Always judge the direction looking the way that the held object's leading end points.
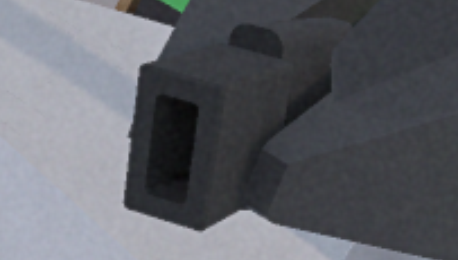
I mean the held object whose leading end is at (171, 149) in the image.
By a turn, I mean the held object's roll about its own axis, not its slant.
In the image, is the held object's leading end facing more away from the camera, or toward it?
Toward
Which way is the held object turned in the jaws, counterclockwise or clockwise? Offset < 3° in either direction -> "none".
Clockwise
